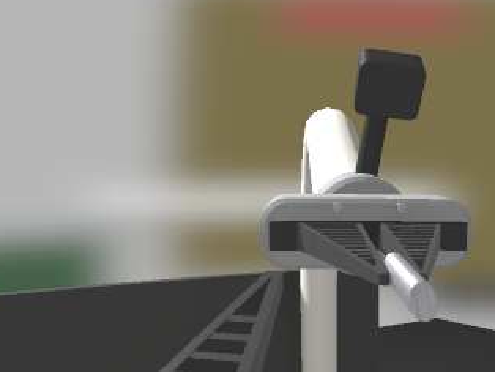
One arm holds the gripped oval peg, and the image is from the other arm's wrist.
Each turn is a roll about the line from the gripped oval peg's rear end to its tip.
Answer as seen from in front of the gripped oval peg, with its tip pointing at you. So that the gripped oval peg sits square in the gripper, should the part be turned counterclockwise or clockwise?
Clockwise
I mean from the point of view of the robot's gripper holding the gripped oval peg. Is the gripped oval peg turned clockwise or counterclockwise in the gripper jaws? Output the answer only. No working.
Clockwise
